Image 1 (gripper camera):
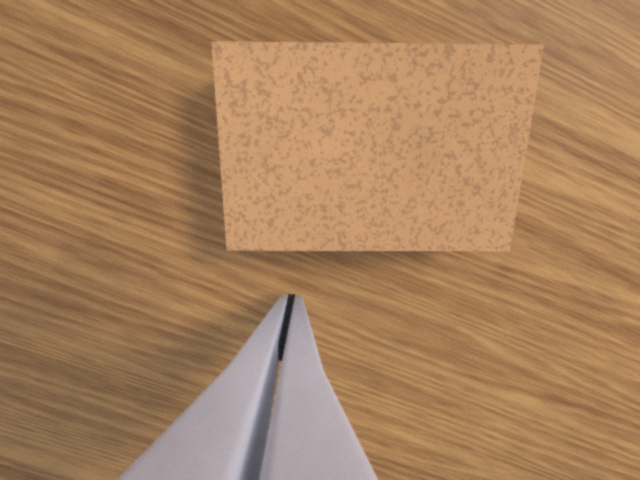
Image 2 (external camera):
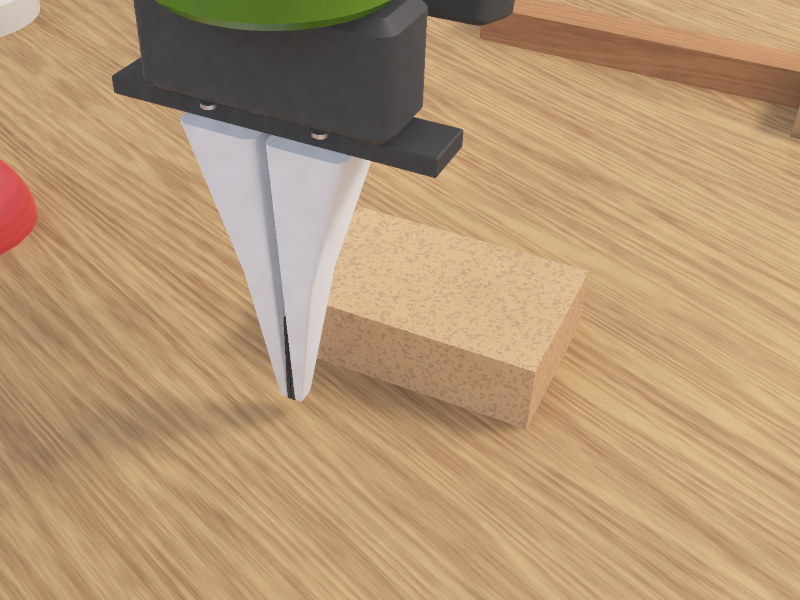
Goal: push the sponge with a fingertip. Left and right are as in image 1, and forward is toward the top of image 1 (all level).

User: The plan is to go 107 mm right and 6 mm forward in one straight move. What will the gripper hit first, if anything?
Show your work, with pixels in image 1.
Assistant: Path of the gripper's tip: (291, 300) to (553, 285)
Height above the table: 8 mm to 8 mm
Nothing is in the way.
Answer: Nothing
